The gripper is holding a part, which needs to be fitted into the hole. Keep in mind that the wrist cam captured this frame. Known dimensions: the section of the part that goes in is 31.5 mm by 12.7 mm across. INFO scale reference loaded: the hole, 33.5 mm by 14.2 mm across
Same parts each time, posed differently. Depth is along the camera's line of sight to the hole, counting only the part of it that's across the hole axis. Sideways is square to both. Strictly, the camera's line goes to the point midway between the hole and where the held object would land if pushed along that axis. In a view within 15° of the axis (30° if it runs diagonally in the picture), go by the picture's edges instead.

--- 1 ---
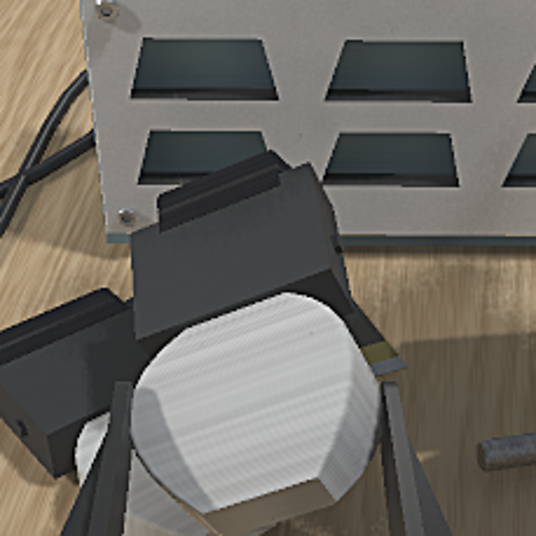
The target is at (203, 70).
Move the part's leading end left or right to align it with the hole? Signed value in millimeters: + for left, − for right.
6
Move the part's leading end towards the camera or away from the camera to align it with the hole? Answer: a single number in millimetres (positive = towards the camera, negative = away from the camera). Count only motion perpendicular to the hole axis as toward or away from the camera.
2
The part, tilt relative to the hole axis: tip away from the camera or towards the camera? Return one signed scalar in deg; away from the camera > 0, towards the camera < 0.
-9.7
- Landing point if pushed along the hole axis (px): (232, 80)
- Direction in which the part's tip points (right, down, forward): [-0.12, -0.82, 0.56]

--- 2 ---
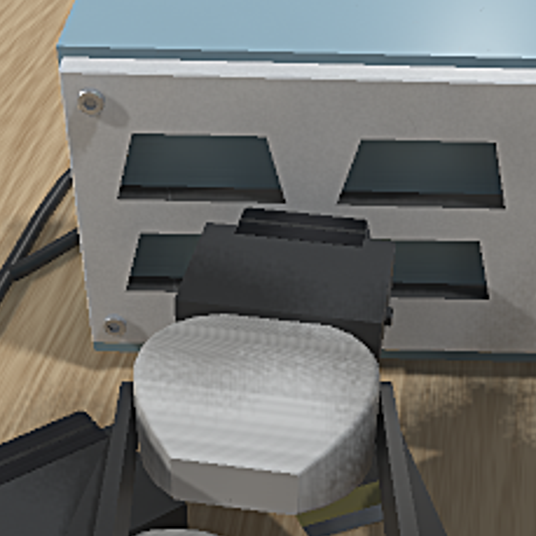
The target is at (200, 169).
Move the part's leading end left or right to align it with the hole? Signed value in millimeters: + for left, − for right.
22
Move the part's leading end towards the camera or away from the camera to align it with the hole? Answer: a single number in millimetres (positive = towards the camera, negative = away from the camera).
12
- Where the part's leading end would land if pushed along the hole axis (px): (305, 230)
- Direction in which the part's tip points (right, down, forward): [0.16, -0.67, 0.73]

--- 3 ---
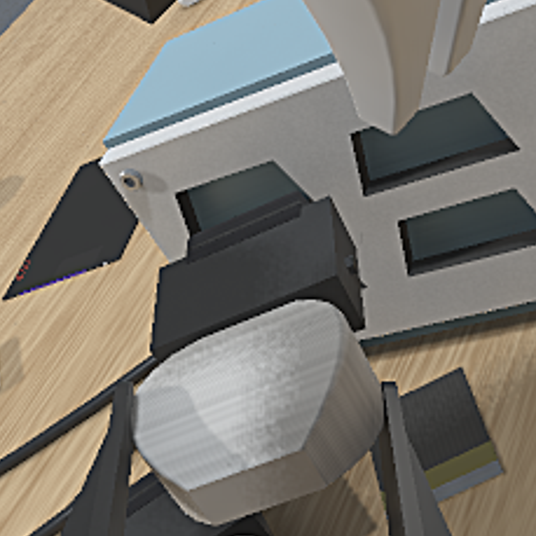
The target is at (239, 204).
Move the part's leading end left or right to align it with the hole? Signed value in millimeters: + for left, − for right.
6
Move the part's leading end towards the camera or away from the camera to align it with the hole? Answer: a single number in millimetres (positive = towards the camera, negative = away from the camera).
-7
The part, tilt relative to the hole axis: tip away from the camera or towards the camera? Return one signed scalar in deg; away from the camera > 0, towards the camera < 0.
13.0
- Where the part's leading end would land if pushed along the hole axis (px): (276, 193)
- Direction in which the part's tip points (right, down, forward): [-0.02, -0.68, 0.73]

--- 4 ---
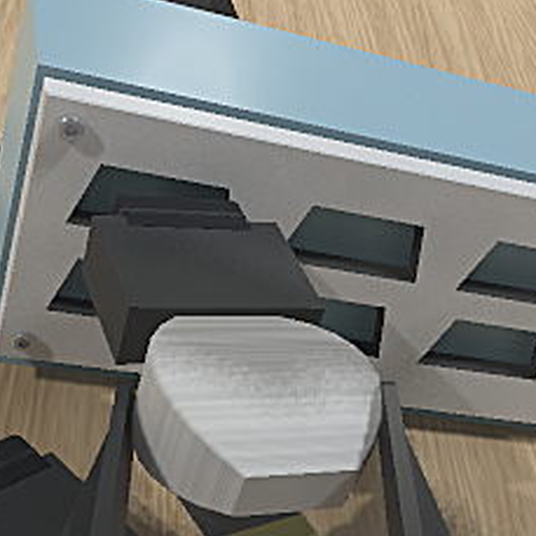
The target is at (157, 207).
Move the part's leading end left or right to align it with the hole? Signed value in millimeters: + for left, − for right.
2
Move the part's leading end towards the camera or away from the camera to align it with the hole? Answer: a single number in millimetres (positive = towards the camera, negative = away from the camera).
1
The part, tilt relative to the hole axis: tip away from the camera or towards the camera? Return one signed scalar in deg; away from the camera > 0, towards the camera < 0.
-3.6
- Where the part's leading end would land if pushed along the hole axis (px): (167, 210)
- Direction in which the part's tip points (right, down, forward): [-0.34, -0.71, 0.62]

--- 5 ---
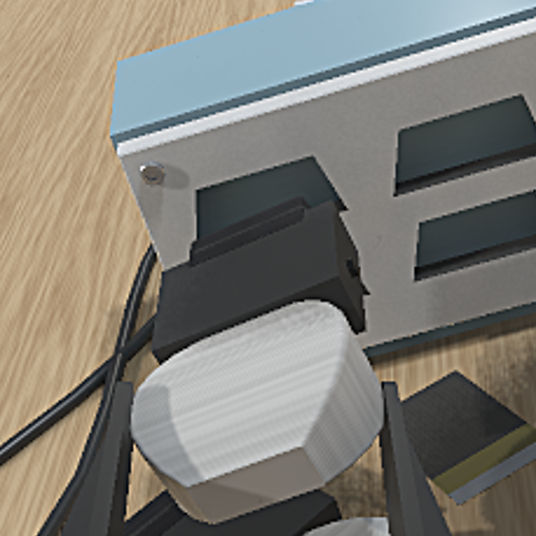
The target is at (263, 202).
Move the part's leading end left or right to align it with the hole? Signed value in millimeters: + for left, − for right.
-2
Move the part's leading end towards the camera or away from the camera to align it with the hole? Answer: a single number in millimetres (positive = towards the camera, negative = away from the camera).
1
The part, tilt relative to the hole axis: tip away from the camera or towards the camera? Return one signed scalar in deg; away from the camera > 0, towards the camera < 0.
-1.7
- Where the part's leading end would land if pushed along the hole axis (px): (255, 208)
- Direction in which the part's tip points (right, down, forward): [-0.01, -0.66, 0.75]

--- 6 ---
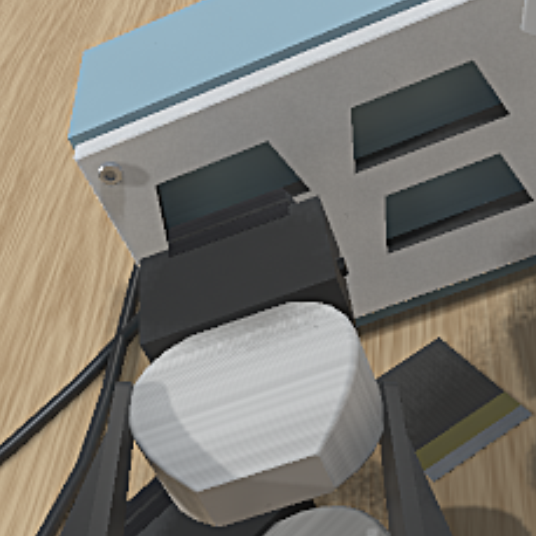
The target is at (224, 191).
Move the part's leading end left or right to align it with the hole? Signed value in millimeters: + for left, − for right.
2
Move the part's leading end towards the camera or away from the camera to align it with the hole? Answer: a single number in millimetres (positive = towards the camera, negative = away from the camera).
-1
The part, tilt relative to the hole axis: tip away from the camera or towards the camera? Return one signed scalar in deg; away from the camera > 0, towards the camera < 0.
-0.8
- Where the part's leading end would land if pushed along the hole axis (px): (235, 186)
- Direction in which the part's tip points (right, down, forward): [-0.09, -0.70, 0.71]
